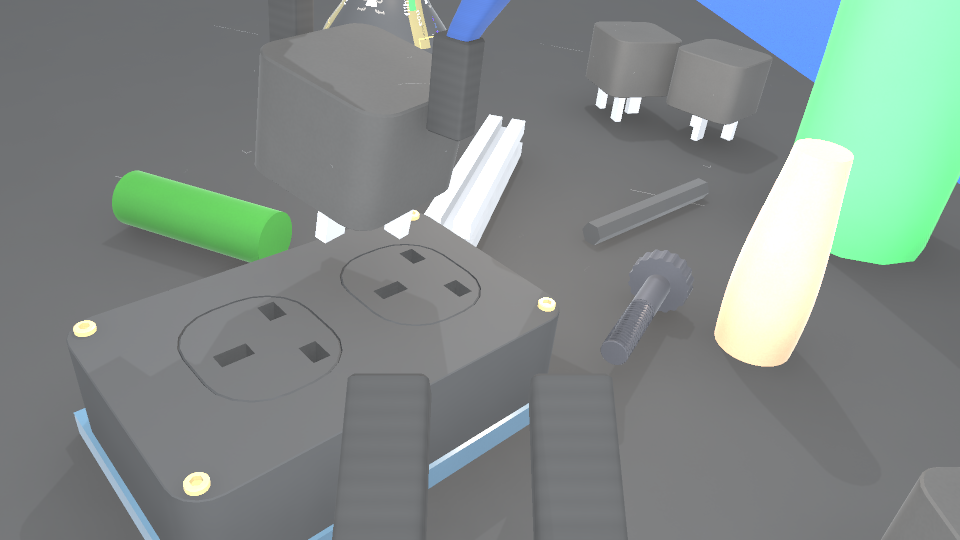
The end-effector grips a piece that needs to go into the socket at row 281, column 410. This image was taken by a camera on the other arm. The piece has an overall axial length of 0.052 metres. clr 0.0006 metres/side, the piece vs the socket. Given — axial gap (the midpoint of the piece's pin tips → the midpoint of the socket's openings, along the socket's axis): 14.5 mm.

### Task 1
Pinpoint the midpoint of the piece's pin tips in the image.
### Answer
(347, 227)
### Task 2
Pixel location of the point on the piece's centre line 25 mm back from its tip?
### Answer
(357, 155)
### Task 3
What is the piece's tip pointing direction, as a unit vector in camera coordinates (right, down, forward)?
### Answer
[-0.22, 0.77, 0.60]
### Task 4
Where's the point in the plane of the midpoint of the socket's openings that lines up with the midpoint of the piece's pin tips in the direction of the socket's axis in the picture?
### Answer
(348, 267)
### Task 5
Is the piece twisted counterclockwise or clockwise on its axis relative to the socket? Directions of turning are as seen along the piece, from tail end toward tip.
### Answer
counterclockwise
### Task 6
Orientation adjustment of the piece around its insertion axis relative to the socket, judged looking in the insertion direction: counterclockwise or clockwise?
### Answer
clockwise
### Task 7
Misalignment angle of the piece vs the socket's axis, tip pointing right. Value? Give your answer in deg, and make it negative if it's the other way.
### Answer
-7
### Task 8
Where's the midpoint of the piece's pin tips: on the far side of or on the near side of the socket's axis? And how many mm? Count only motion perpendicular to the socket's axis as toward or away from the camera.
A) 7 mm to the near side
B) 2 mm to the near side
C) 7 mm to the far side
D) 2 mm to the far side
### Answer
C
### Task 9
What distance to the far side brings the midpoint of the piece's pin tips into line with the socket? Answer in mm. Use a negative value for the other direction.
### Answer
-7
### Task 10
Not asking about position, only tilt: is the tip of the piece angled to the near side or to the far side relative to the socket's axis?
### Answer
far side
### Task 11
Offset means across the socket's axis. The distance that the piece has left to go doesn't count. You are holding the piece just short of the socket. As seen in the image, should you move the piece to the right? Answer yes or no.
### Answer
Yes
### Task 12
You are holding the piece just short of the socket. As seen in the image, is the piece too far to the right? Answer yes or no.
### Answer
No
